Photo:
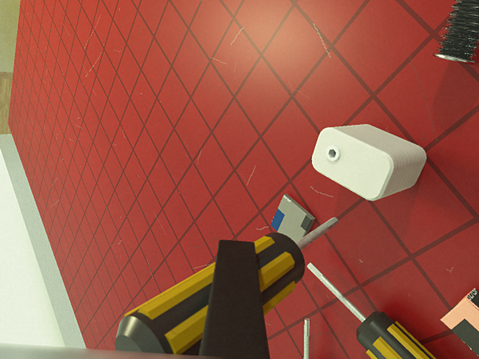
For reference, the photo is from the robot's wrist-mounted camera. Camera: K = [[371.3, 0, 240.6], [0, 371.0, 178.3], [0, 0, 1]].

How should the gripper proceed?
Swing the grasped object's tail end 6° up in the image and 6° farther from the camera, pivoting on its tip. Roll it 13° clockwise, as seen from its tail end. Shift the grasped object 29.0 mm up in the image and 7.9 mm closer to the camera. Then push it straight in.

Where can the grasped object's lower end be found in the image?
(334, 220)

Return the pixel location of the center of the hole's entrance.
(332, 153)

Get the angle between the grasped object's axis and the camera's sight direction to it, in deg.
32°

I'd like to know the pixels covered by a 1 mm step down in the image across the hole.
2.2

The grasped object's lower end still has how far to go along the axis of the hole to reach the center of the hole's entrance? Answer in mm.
1.6 mm

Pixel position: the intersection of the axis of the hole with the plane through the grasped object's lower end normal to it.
(330, 153)

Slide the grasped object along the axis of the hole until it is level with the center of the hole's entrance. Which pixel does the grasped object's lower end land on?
(336, 219)
